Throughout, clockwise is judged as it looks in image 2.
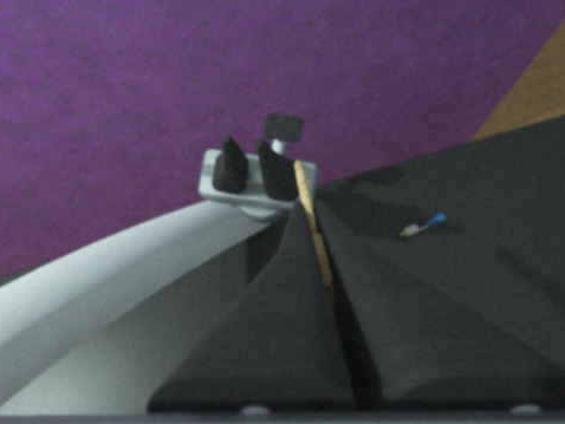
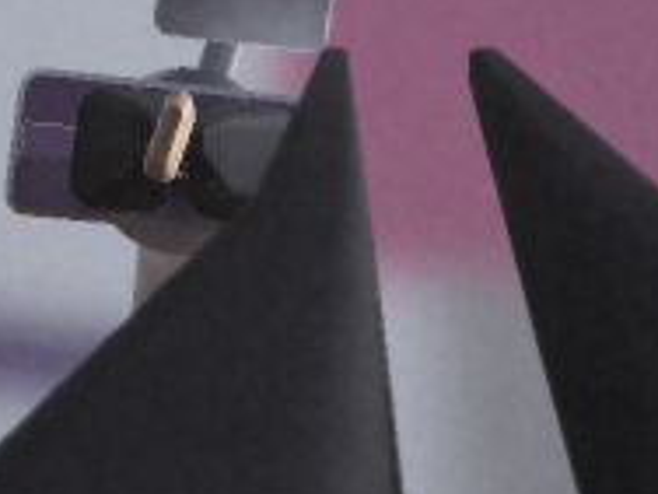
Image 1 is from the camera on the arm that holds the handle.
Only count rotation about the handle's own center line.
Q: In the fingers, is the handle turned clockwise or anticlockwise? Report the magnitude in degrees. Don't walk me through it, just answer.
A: 12.6° clockwise
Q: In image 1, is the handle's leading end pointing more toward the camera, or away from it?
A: away
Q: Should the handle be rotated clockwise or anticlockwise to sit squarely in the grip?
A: anticlockwise
